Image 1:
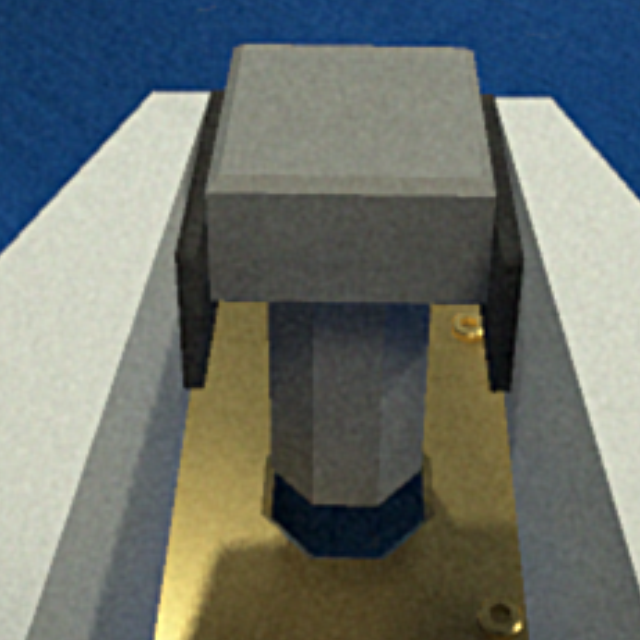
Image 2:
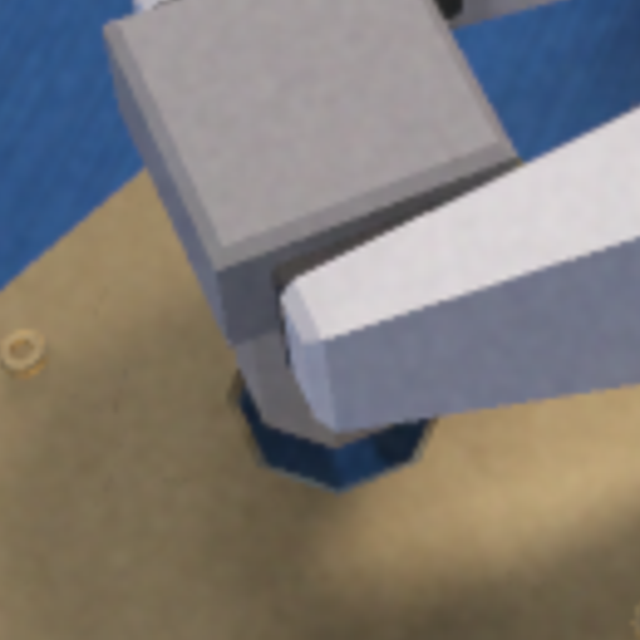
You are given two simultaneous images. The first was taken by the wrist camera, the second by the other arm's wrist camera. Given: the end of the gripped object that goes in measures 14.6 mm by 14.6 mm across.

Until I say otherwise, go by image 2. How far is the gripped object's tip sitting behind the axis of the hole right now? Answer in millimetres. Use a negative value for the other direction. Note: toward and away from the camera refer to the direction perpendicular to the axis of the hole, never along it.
-0.2

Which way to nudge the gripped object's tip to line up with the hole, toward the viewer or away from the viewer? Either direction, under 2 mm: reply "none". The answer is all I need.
none
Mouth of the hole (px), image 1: (348, 485)
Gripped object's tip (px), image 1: (346, 443)
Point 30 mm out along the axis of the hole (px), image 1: (352, 252)
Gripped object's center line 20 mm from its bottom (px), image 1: (349, 287)
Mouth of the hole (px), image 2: (338, 393)
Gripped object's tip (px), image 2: (335, 360)
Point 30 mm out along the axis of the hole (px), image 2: (316, 199)
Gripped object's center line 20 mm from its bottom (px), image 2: (321, 230)
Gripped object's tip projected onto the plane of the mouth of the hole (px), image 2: (339, 395)
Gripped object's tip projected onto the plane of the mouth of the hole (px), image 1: (346, 485)

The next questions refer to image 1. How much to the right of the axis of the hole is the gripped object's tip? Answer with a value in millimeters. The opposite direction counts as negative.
-0.2
